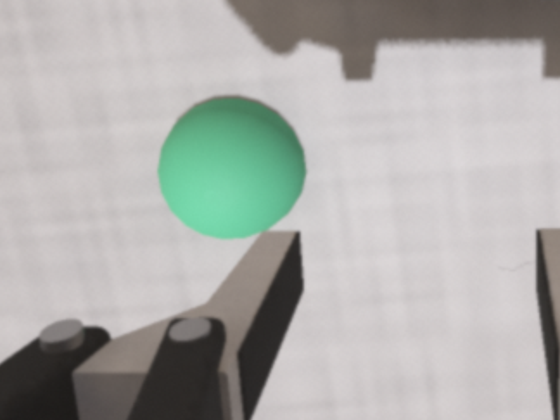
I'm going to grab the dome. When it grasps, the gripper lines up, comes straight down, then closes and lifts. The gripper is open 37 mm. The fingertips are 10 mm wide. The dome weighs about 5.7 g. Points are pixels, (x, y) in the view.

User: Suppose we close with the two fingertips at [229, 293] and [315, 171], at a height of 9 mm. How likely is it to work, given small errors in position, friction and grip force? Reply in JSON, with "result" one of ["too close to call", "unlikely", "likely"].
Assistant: {"result": "unlikely"}
